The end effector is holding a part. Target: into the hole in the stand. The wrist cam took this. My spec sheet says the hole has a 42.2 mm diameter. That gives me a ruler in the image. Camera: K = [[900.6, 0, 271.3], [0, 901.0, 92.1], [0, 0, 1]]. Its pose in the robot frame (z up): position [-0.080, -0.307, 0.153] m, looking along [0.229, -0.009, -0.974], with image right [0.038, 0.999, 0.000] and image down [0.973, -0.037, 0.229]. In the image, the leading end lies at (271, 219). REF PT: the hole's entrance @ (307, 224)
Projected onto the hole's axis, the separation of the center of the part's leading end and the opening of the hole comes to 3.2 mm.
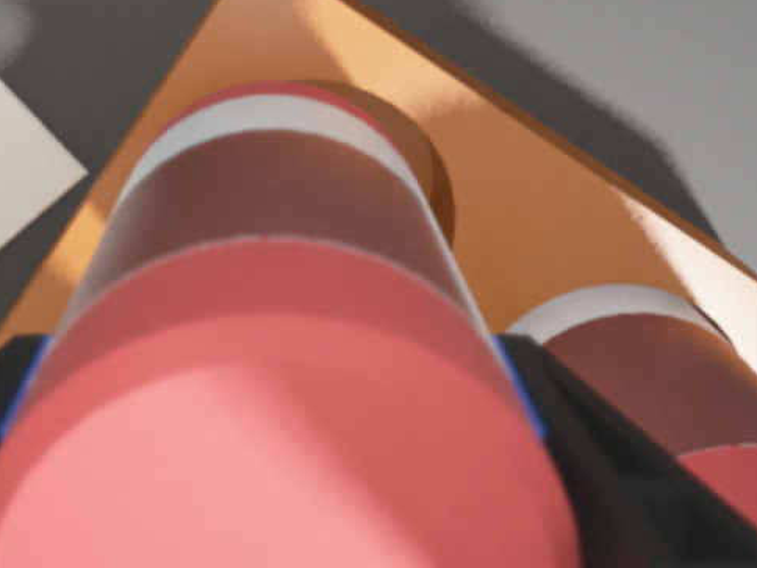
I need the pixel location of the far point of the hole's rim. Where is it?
(313, 358)
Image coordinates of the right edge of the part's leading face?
(402, 212)
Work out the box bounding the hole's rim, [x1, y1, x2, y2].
[159, 79, 455, 358]
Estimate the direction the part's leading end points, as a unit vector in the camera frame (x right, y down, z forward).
[0.00, -0.23, 0.97]
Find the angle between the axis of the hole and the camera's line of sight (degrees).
22°
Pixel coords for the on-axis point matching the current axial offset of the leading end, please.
(308, 232)
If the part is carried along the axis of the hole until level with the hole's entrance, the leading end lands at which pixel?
(271, 210)
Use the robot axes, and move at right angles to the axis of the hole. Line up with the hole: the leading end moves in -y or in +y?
+y
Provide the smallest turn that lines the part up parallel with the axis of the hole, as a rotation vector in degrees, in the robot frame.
[0, 0, 0]
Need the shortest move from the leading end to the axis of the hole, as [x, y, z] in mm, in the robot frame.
[2.2, 4.9, 0.0]
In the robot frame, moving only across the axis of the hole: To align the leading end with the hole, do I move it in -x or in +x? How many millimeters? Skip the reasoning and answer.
+x, 2.2 mm
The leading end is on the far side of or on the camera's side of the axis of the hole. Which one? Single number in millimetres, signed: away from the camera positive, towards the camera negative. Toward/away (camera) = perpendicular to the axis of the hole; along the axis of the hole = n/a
-2.3
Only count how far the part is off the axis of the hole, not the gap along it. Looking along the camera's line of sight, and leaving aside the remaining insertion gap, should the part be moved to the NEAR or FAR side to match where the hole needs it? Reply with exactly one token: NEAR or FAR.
FAR
